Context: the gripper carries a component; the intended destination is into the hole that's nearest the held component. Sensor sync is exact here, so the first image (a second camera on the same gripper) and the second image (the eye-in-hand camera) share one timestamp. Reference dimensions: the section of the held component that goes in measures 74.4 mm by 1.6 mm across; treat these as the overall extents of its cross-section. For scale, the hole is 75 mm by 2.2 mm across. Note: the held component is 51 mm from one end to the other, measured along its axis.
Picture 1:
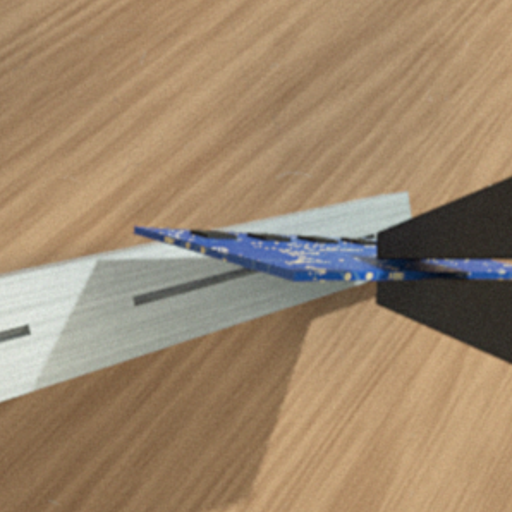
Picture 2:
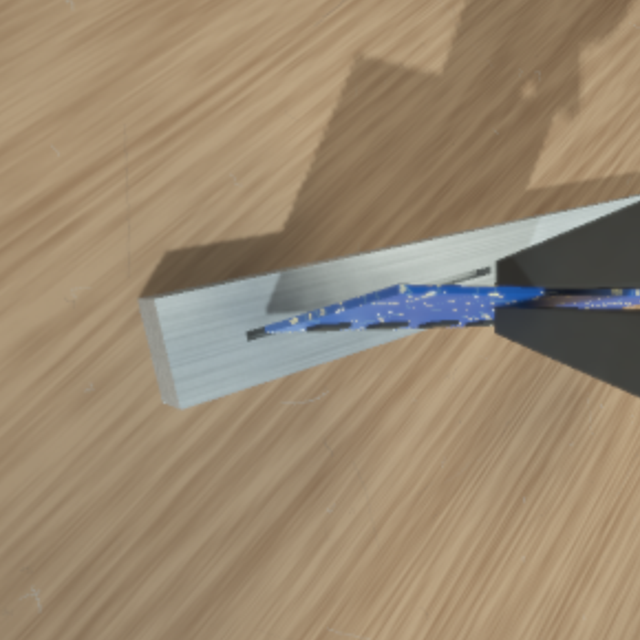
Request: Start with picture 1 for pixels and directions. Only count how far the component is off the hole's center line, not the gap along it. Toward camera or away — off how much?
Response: 2.6 mm toward the camera.

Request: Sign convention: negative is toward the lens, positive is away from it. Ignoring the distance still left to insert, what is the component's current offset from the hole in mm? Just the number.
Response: -2.6

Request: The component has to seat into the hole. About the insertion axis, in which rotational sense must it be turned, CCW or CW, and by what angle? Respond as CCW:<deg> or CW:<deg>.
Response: CCW:13

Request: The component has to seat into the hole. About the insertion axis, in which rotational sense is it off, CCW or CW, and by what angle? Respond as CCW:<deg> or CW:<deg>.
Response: CW:13

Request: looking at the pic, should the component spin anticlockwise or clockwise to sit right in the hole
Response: anticlockwise

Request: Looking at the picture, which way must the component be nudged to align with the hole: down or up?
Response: Down

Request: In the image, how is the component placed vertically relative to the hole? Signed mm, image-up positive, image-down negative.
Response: +6.8 mm

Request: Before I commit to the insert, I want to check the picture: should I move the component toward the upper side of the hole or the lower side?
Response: Move it toward the lower side in the picture.

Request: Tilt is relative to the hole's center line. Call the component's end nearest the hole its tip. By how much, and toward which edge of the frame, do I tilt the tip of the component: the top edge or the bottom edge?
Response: 10° toward the bottom edge

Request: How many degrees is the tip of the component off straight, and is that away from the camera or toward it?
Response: 2°, toward the camera

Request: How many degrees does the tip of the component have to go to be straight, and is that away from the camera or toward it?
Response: 2°, away from the camera
